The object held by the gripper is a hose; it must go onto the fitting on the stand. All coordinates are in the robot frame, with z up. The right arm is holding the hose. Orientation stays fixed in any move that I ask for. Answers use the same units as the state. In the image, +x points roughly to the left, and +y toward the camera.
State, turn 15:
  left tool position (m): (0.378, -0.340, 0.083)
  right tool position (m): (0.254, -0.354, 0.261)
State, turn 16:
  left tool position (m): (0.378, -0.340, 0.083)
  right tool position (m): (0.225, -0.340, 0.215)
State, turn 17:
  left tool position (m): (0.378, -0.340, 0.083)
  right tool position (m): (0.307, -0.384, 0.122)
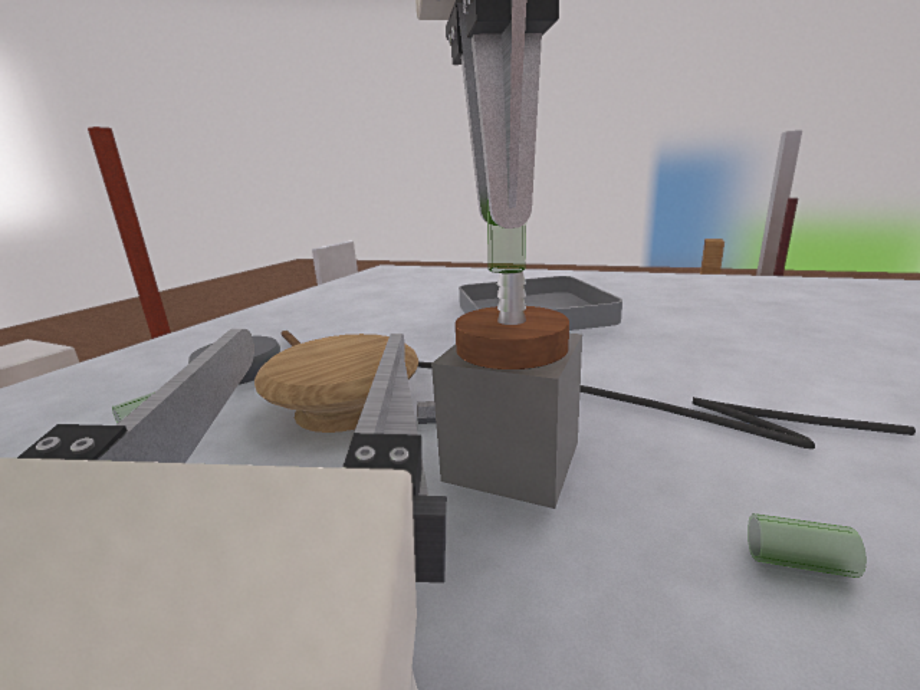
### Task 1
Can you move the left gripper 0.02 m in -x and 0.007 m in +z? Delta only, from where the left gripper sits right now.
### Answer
(-0.020, 0.000, 0.007)
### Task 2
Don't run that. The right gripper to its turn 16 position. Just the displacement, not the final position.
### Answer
(-0.082, 0.044, 0.093)
